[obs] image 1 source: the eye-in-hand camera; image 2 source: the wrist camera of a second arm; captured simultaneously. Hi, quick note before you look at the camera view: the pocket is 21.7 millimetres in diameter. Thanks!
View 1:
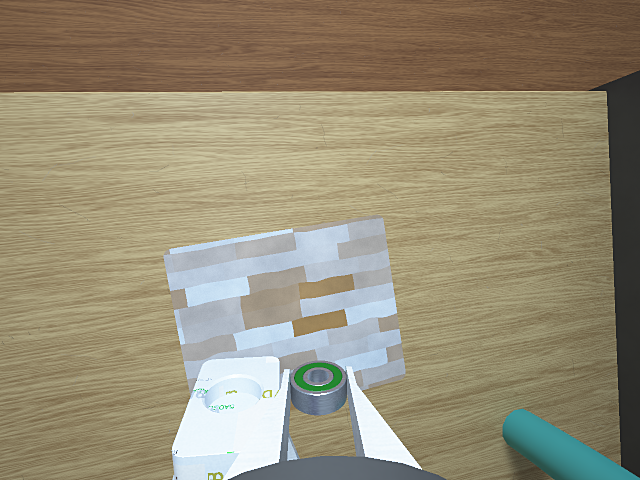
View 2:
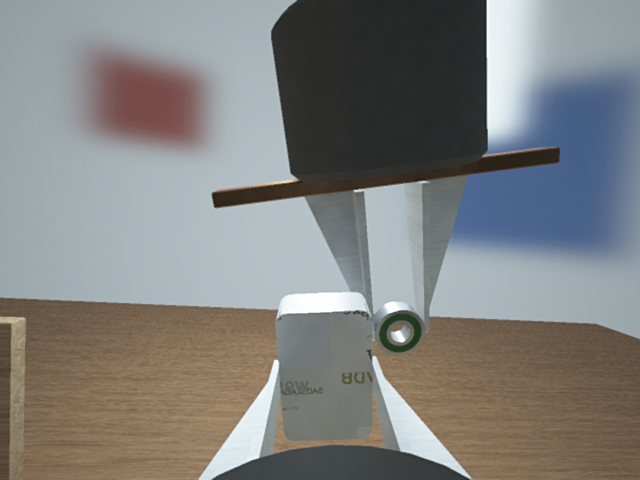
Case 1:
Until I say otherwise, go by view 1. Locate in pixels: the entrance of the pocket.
(233, 392)

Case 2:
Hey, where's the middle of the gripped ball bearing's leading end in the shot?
(319, 395)

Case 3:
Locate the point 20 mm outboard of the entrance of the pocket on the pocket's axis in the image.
(231, 345)

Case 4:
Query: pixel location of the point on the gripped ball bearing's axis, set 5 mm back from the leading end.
(318, 383)

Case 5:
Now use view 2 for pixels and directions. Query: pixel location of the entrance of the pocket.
(322, 359)

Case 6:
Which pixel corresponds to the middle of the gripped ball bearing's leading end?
(400, 333)

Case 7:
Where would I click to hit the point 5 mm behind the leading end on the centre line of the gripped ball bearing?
(397, 327)

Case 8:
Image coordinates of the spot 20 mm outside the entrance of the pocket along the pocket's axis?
(321, 334)

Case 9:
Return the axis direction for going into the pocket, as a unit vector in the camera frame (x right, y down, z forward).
[0.01, 0.24, -0.97]

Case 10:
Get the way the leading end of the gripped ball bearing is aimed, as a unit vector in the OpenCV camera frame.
[0.06, 0.24, -0.97]

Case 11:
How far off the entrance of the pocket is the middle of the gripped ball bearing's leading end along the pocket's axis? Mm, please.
2.8 mm

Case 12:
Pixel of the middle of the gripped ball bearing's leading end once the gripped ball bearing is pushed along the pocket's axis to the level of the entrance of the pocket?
(402, 336)

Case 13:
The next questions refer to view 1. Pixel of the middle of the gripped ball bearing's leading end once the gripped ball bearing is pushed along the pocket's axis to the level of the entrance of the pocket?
(318, 401)

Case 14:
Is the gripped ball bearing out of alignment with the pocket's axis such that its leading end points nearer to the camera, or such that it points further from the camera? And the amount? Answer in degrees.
0°

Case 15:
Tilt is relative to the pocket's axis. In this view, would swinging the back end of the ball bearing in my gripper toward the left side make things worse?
Yes

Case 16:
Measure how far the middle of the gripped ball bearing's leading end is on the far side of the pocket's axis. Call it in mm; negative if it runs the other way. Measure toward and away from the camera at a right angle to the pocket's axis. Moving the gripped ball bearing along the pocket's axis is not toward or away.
-9.5

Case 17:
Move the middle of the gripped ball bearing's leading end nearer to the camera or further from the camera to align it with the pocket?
further
